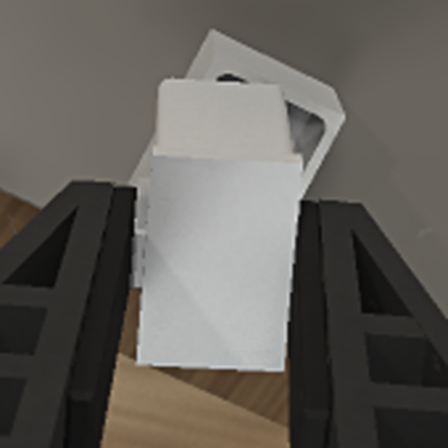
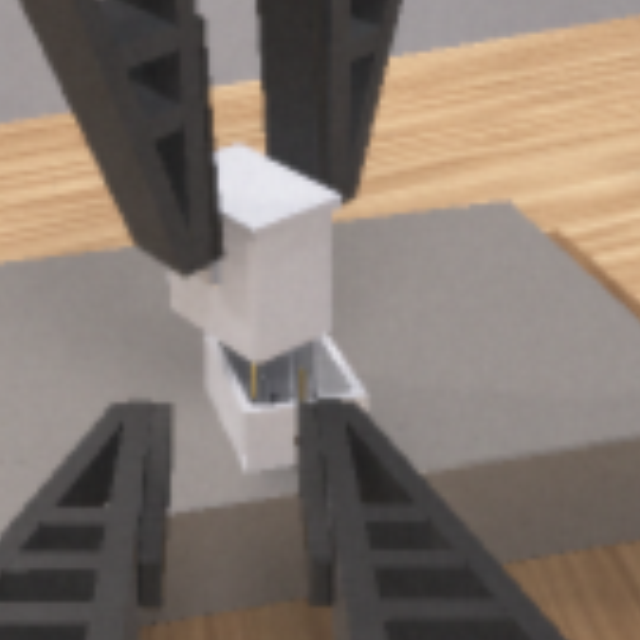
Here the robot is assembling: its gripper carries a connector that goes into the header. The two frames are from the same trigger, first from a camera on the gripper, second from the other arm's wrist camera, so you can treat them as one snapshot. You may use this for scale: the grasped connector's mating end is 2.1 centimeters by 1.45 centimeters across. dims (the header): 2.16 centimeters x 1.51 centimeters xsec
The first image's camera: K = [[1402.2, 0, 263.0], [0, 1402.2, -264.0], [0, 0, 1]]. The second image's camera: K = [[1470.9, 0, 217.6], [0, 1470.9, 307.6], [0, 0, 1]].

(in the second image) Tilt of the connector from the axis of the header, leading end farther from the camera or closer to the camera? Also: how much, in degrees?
4 degrees farther

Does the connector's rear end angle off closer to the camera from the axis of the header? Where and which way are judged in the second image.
Yes

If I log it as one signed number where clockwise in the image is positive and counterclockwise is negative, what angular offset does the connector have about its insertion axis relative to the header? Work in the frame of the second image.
-24°

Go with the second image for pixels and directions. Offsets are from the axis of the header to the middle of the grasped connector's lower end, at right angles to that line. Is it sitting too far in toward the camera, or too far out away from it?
Too far out away from it
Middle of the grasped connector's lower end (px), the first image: [215, 166]
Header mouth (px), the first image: [234, 173]
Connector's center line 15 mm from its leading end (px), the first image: [217, 231]
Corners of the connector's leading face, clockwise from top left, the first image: [159, 76], [285, 84], [270, 254], [146, 248]
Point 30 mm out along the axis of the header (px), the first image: [258, 299]
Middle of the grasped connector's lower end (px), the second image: [250, 319]
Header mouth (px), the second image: [282, 363]
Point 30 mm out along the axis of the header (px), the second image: [281, 171]
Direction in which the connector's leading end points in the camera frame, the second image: [0.04, 0.86, 0.51]
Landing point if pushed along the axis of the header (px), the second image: [250, 360]
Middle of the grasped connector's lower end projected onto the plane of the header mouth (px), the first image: [211, 143]
